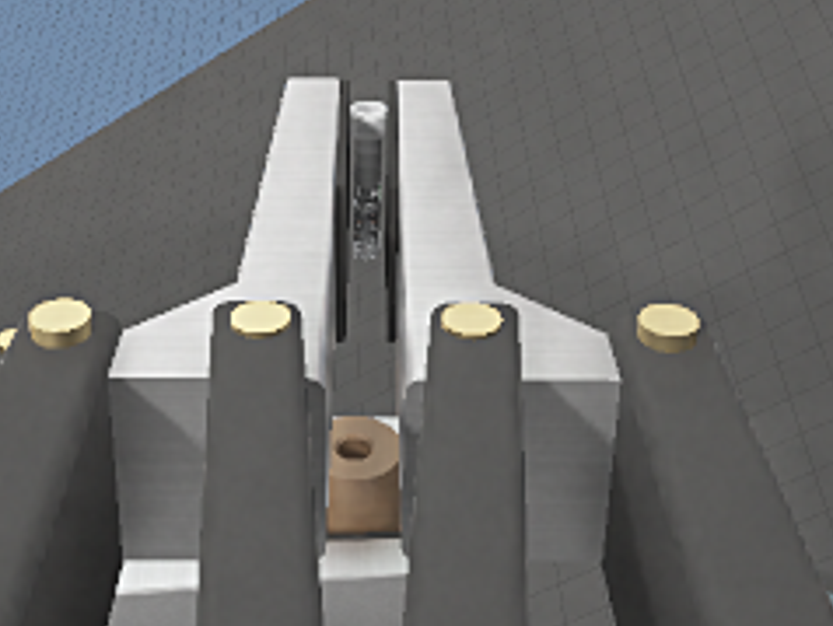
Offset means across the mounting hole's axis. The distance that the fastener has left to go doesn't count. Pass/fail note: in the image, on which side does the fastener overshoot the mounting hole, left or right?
Right
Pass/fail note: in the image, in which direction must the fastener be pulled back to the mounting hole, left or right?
Left
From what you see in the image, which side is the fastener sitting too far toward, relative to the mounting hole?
The right
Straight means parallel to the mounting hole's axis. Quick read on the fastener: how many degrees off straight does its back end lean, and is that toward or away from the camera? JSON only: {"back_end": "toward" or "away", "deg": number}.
{"back_end": "away", "deg": 3}
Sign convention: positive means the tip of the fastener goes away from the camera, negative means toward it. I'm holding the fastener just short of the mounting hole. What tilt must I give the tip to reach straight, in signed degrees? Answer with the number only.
3
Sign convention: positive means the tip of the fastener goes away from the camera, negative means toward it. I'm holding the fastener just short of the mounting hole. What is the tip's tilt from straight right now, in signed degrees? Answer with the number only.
-3
